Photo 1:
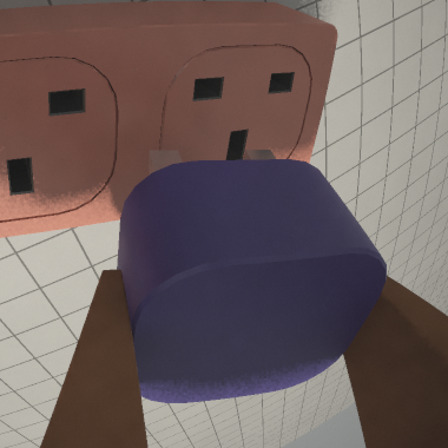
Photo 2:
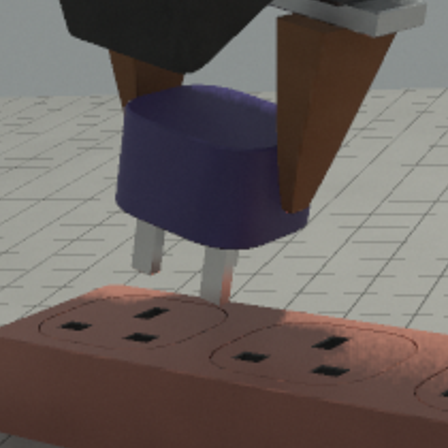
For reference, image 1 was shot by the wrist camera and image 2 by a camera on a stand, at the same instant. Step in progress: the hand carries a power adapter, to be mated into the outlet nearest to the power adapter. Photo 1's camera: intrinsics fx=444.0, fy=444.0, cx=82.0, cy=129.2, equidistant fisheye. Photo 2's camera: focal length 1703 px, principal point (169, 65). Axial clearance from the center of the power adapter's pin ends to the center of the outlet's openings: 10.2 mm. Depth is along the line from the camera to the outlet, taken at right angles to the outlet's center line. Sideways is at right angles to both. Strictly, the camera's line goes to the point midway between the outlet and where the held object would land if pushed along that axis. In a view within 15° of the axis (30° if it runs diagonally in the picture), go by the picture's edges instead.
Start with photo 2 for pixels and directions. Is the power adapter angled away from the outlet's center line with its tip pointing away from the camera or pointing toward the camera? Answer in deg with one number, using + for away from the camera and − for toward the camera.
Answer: 9
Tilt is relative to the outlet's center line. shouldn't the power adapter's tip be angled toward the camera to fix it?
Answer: yes
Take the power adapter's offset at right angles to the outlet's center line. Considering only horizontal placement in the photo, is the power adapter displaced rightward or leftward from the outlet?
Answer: It's displaced rightward.
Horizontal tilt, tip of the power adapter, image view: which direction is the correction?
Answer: Right
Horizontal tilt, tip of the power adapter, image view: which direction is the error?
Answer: Left
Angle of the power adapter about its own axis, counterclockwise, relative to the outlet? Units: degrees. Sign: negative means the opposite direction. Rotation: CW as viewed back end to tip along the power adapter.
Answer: 0
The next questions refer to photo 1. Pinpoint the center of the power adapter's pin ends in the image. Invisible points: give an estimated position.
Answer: (204, 191)
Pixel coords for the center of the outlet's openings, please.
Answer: (241, 120)
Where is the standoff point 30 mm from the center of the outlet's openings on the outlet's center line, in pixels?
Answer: (315, 184)
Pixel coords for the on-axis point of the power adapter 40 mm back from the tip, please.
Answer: (253, 328)
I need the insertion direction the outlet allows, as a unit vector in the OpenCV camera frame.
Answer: [-0.24, -0.45, 0.86]
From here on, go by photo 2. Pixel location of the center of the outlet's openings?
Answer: (132, 321)
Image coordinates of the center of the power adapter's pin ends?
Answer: (202, 276)
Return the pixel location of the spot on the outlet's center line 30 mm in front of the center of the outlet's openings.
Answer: (122, 205)
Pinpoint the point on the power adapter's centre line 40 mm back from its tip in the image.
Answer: (222, 127)
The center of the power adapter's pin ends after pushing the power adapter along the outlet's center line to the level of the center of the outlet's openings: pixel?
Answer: (206, 315)
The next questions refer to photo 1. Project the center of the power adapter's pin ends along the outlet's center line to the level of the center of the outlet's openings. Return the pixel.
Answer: (186, 168)
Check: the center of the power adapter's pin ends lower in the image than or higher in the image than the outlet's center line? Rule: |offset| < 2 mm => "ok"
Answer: lower
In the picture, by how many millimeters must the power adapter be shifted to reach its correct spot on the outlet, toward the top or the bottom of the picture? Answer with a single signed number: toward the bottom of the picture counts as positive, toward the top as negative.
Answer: -18.5 mm
